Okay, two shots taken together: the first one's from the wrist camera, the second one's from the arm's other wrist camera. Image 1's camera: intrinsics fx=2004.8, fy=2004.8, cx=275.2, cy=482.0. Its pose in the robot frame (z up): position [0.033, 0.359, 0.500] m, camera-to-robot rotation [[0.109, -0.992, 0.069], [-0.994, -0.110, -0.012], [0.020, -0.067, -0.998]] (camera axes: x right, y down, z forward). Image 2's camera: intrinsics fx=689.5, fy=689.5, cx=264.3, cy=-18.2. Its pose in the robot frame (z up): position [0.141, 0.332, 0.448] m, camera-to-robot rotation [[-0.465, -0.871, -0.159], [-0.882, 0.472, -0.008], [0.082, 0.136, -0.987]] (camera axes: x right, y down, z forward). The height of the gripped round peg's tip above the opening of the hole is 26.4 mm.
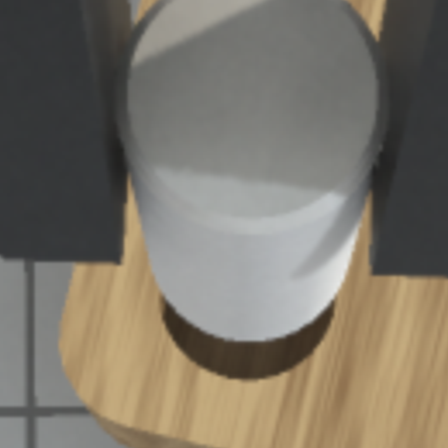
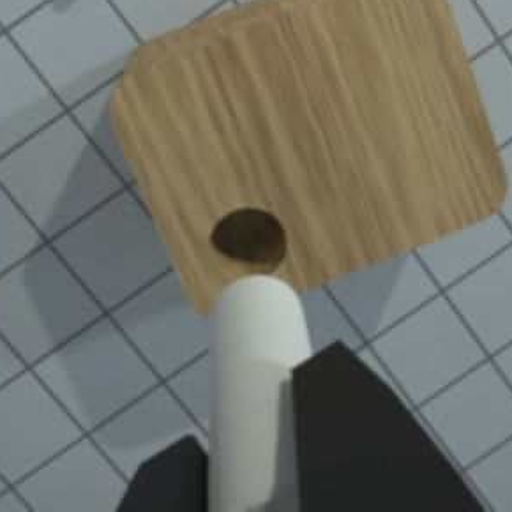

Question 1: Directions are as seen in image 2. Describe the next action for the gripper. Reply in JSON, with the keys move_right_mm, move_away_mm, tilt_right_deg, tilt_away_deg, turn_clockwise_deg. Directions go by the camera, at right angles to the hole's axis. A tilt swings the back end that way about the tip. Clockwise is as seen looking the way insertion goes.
{"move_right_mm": 0.0, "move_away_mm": 0.0, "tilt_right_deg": 0, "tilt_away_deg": 0, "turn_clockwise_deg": 0}
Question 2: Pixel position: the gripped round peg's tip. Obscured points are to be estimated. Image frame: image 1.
[249, 242]
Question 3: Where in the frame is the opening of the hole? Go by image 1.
[247, 291]
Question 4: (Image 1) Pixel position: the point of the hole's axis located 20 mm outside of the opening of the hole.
[248, 255]
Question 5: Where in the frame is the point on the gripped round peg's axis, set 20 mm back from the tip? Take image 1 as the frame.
[250, 192]
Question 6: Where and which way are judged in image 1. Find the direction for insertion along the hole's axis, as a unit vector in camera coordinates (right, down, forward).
[-0.02, 0.07, 1.00]
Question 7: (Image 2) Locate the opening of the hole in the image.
[248, 245]
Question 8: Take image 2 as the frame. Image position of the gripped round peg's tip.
[256, 316]
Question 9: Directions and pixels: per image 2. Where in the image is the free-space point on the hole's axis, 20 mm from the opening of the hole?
[254, 296]
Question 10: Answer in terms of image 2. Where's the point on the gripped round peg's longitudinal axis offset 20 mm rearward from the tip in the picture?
[264, 391]
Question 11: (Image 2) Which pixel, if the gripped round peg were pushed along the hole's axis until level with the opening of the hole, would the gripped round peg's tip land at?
[248, 245]
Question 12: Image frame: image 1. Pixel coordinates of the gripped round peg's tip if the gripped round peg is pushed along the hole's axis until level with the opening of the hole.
[247, 291]
